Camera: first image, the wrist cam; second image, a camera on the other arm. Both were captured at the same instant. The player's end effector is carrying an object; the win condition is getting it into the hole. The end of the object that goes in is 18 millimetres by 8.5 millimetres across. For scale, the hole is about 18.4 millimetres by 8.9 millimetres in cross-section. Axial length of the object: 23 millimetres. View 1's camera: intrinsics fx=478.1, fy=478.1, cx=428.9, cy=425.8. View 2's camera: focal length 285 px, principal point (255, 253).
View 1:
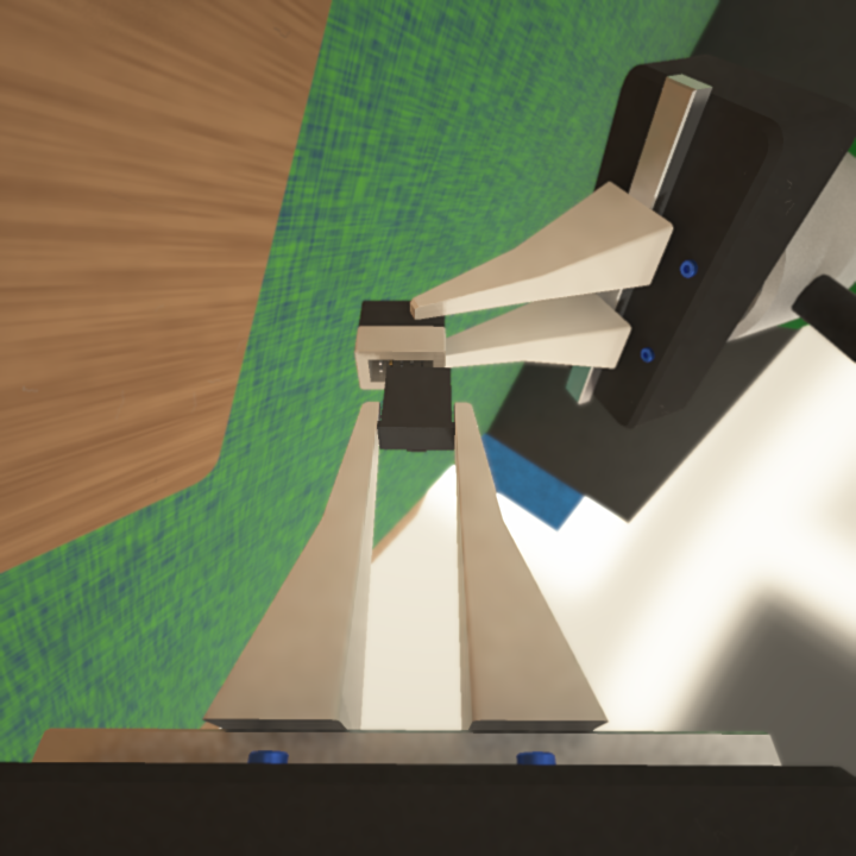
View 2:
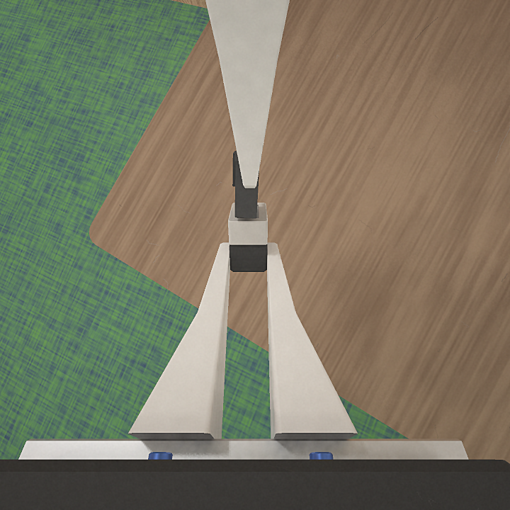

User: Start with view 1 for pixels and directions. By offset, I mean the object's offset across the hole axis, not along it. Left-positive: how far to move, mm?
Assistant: 5.2 mm

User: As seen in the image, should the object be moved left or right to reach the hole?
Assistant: Left

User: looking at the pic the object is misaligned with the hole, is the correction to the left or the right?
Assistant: to the left

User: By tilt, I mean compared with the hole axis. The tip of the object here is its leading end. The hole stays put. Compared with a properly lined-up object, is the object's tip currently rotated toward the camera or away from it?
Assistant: The tip is rotated 3° away from the camera.
